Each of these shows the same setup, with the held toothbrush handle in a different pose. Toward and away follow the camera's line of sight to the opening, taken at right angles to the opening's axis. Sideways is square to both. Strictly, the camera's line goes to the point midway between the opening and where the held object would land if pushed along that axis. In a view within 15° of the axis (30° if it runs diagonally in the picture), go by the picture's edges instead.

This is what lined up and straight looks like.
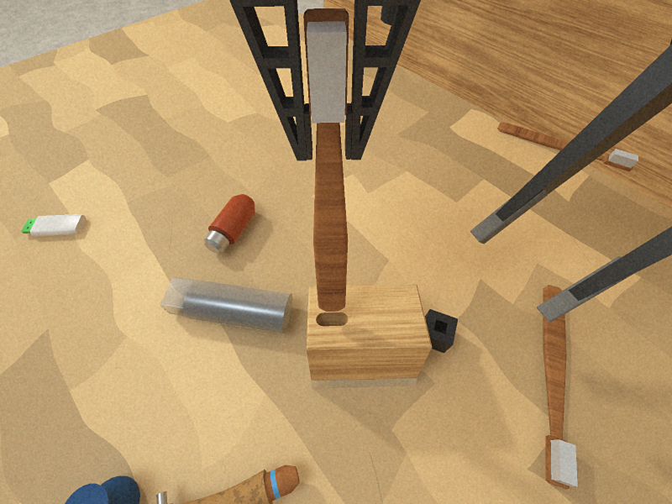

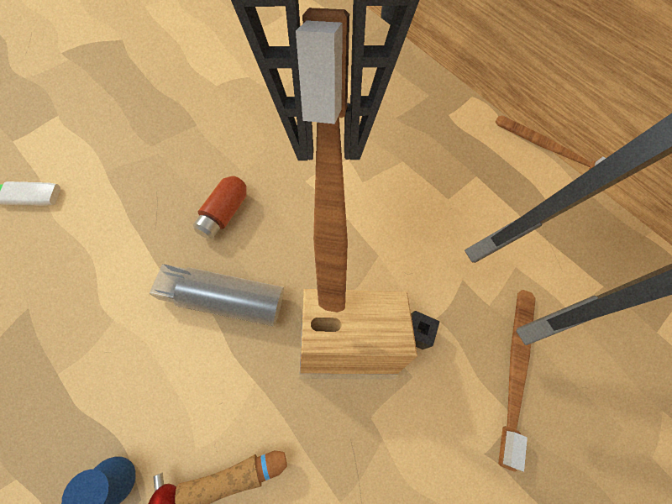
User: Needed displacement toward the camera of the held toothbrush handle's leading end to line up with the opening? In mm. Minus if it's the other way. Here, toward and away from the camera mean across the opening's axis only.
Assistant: +1.4
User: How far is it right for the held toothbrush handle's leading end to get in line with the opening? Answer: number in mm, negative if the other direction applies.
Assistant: -1.3
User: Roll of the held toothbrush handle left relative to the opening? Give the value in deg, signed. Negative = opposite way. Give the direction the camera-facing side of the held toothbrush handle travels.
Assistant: +14
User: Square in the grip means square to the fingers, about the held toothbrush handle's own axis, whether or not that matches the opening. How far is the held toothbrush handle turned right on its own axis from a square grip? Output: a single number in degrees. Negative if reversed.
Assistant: -14
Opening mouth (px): x=326, y=324
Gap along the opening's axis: 20.9 mm

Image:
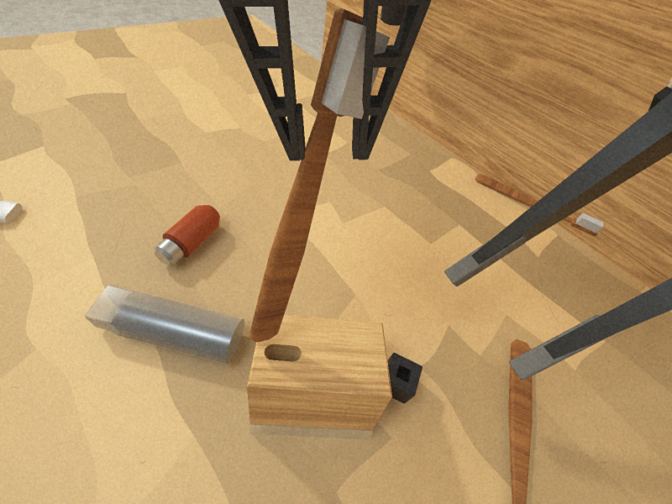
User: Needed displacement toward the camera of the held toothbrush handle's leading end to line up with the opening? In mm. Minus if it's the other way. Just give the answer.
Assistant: +4.2
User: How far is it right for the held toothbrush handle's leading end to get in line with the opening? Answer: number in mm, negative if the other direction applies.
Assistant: +10.3
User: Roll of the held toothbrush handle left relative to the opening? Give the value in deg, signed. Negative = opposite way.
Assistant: -30
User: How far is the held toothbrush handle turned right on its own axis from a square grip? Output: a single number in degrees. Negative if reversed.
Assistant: +30
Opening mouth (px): x=283, y=352
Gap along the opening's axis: 6.9 mm

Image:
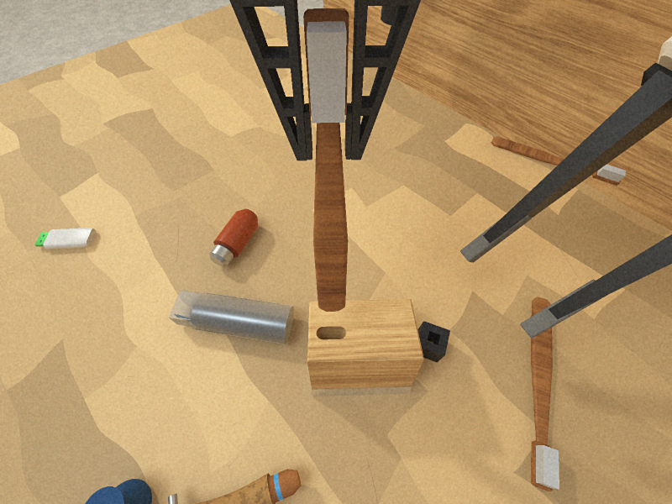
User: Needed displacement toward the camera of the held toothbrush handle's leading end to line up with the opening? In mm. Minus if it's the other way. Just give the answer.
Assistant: -0.5
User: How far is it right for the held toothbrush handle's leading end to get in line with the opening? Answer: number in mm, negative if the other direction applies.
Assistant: -0.7
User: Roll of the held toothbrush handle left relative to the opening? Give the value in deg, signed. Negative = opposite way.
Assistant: 0
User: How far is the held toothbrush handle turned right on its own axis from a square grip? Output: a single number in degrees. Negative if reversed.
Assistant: 0
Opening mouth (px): x=331, y=332
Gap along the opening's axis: 28.6 mm

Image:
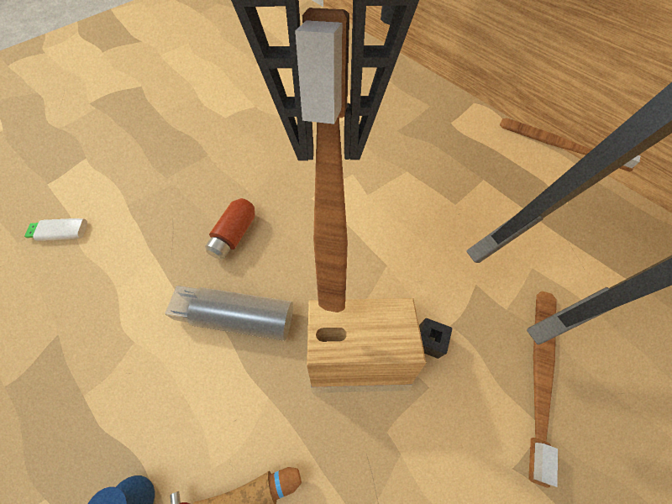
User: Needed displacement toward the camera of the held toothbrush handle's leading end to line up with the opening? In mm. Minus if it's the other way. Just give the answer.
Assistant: +4.6
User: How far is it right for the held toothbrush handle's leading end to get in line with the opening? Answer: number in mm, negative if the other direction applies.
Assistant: -0.7
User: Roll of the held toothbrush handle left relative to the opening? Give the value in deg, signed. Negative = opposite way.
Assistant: +14
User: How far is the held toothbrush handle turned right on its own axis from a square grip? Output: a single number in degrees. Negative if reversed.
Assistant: -14
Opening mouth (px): x=331, y=334
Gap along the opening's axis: 24.3 mm

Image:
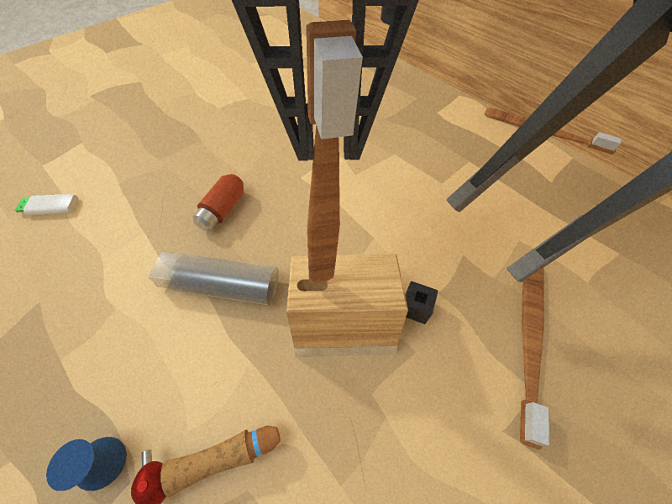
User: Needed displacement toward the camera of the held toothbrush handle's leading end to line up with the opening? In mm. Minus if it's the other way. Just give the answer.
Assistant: 0.0
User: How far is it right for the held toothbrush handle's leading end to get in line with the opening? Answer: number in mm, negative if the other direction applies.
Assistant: -5.6
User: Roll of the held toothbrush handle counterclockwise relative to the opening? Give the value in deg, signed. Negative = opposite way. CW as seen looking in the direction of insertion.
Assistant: +13
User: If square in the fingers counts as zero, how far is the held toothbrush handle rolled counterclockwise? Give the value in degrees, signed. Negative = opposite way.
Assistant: +13
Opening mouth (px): x=312, y=285
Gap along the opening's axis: 4.7 mm

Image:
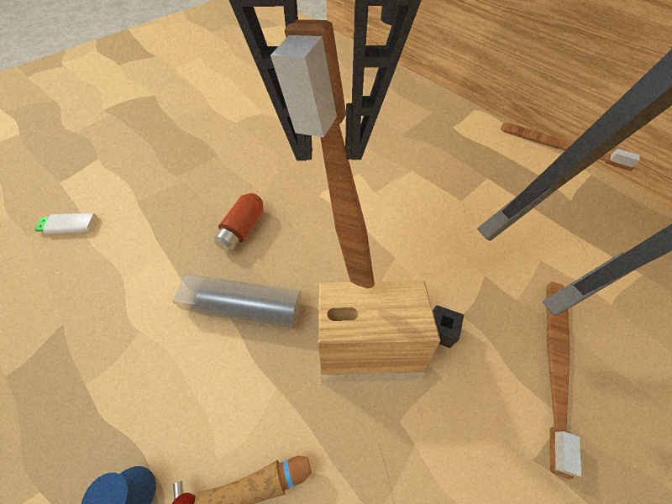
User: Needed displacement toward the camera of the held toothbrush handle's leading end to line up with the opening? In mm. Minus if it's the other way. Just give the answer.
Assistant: +11.1
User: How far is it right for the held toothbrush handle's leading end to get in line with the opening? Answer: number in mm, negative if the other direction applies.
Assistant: -10.6
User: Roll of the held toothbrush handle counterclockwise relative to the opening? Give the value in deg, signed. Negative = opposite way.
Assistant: -26
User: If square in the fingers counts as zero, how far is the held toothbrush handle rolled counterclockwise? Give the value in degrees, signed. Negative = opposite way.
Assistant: -26
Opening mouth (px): x=342, y=314
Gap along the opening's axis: 16.1 mm

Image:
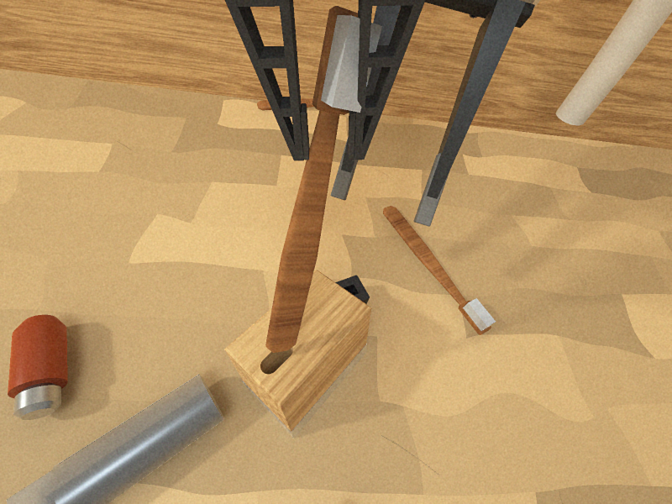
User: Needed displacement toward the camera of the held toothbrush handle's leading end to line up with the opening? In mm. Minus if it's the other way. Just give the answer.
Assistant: +0.4
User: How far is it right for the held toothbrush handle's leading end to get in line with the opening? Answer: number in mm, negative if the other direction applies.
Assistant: -2.6
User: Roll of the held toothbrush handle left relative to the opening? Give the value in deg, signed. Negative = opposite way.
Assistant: +28
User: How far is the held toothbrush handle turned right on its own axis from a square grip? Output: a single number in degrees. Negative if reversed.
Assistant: +21
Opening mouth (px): x=277, y=357
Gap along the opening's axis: 6.8 mm
